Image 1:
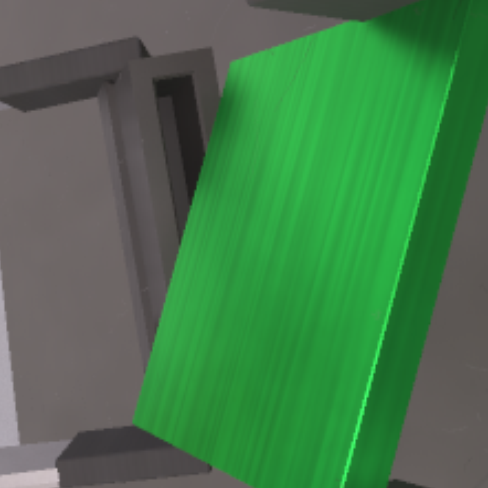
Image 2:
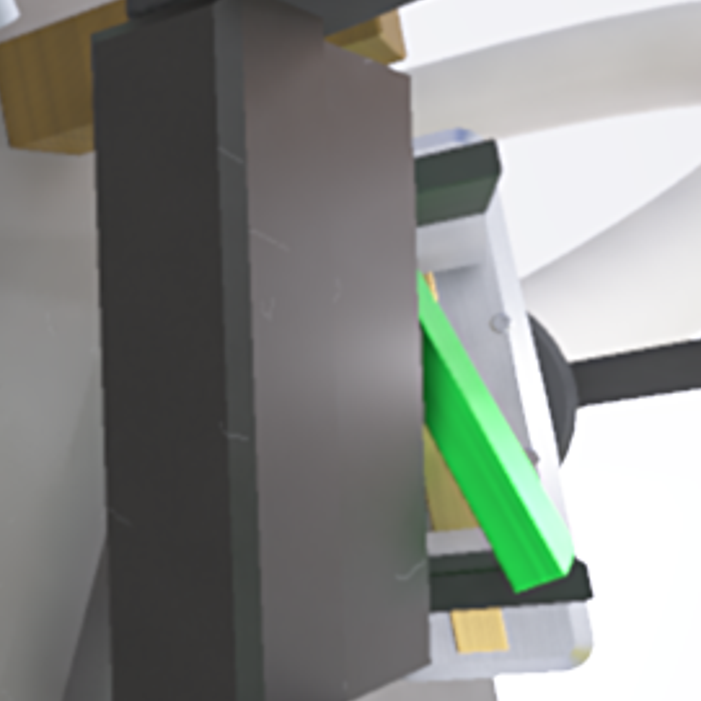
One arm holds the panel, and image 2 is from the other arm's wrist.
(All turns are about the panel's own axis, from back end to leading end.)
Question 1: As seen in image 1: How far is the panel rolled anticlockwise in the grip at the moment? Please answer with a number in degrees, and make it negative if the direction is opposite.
-16

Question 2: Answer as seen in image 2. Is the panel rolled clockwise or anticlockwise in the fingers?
Anticlockwise

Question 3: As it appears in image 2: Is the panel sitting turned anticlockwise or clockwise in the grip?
Anticlockwise
